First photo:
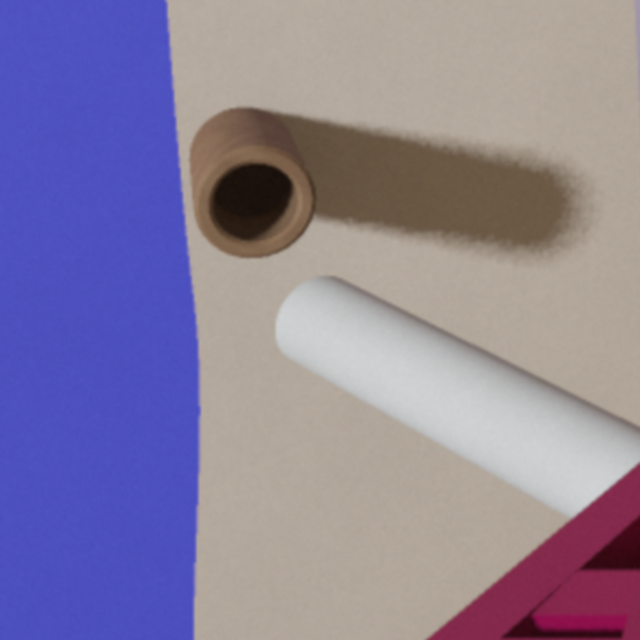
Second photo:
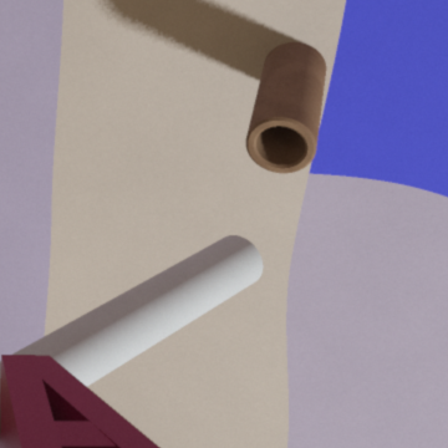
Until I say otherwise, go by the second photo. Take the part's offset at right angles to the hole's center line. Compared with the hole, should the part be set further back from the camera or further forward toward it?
Further back

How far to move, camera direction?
3 mm away from the camera.

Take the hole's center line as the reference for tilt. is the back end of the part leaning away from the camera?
no

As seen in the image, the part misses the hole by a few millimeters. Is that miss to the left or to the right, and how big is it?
To the left, 2 mm

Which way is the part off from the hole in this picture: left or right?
left

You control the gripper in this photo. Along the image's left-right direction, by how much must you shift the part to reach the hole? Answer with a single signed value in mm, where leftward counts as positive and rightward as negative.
-2 mm

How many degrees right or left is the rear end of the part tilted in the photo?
26° left.

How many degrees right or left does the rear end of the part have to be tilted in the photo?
26° right.

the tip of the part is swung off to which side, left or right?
right
